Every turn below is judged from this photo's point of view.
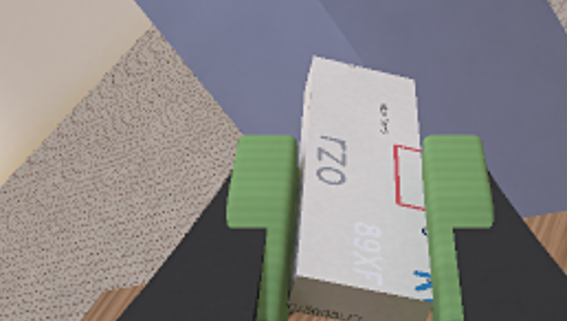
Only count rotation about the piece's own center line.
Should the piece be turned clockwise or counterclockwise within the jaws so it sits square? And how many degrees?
counterclockwise, 15°
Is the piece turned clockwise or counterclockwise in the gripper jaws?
clockwise
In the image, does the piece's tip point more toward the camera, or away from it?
away
